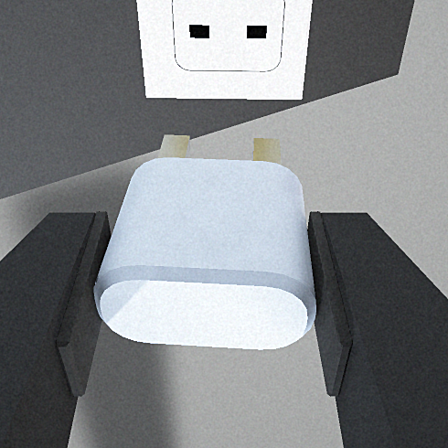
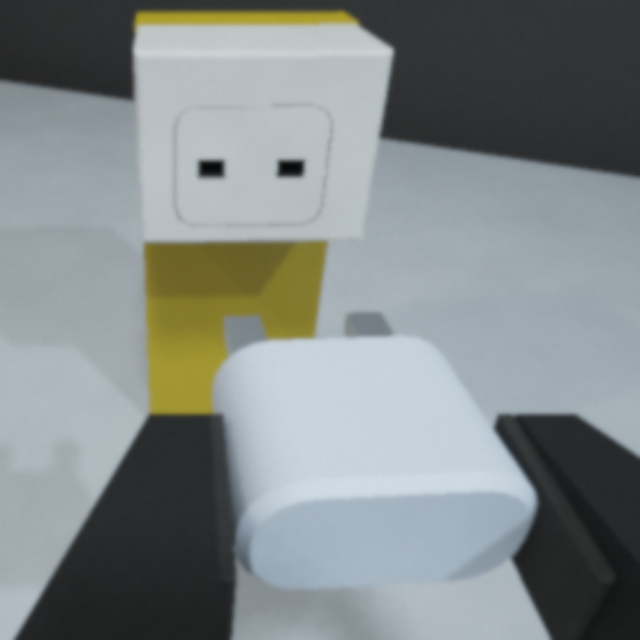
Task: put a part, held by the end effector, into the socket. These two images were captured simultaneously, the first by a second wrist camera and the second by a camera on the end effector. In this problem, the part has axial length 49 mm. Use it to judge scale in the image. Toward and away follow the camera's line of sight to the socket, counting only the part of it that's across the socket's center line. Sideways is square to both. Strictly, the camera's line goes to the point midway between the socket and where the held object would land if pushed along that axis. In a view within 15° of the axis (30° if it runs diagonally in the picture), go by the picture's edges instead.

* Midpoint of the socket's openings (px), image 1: [228, 31]
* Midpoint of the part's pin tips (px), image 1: [221, 142]
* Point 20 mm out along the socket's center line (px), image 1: [227, 53]
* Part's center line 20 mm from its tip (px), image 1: [215, 196]
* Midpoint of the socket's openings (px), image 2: [251, 169]
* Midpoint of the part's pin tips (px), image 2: [301, 322]
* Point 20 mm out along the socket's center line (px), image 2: [260, 196]
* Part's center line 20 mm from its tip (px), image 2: [328, 390]
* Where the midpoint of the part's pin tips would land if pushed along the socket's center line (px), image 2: [252, 174]
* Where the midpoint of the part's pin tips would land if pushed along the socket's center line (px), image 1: [226, 27]

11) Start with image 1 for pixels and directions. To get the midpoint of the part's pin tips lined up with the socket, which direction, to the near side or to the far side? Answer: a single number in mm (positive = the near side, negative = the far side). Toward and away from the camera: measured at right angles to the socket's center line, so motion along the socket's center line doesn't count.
-1.6

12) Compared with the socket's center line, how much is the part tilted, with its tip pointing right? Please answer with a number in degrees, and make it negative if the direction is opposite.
2

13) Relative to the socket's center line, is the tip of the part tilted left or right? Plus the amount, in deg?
2° right
